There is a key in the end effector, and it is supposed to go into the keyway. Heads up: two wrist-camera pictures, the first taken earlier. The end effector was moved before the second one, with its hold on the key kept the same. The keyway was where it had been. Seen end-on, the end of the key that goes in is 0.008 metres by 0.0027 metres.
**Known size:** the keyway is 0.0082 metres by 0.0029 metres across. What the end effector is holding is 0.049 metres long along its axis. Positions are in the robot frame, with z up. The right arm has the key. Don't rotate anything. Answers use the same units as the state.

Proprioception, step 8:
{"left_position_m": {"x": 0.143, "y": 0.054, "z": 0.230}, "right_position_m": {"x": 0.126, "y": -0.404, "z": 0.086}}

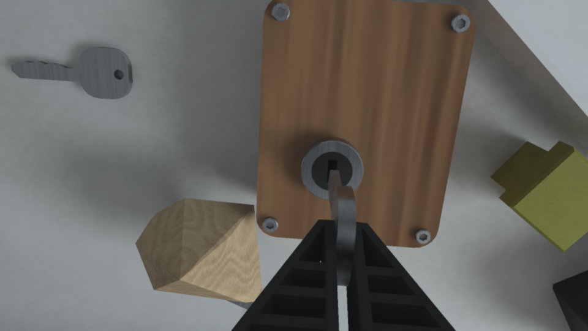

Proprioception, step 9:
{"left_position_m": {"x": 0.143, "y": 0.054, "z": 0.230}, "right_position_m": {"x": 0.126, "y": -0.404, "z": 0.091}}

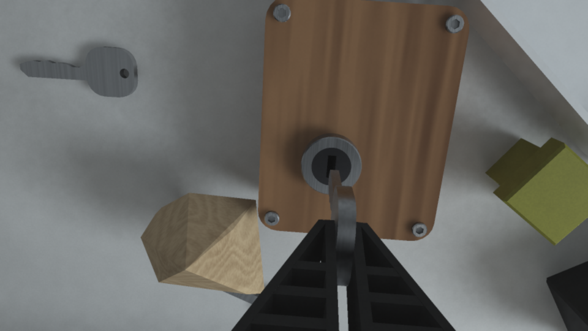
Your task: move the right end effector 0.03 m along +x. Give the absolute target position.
{"x": 0.156, "y": -0.404, "z": 0.091}
